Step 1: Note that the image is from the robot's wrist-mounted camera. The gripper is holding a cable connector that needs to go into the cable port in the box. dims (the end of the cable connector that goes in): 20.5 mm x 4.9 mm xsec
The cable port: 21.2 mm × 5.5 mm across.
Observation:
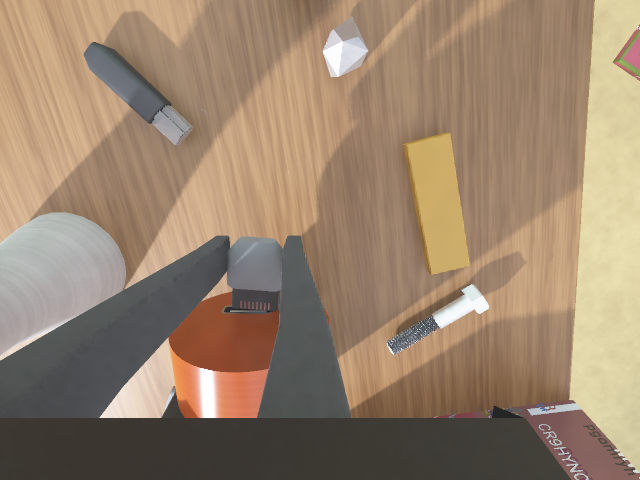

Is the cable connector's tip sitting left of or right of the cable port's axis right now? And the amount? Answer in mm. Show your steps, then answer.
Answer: Leading end at (255, 307), cable port at (248, 309)
Gap along the axis ≈ 0.9 mm
Pushed straight in, it lands at (255, 309)
Its miss has a component of 7.6 px right
Scale that way ≈ 2.26 px/mm
Offset = 7.6 / 2.26 = 3.4 mm
Answer: 3.4 mm right

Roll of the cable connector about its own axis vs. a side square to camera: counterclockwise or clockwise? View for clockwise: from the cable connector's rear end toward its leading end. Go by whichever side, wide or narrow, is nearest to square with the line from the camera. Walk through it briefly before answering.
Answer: Across its leading end, its midline runs from (232, 305) to (278, 309)
Square to the camera, that would run from (232, 307) to (278, 307)
So it's rolled about 9° clockwise
Answer: clockwise

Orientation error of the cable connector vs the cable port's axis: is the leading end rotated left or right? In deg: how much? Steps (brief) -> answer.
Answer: Leading end at (255, 307)
30 mm back along its center line: (257, 244)
If it were straight, that would be at (251, 244)
The difference has a component of 5.6 px right
At about 2.39 px/mm, that's 5.6 / 2.39 = 2.3 mm
Its rear end leans asin(2.3 / 30) = 4° that way, so its leading end points left
Answer: 4° left
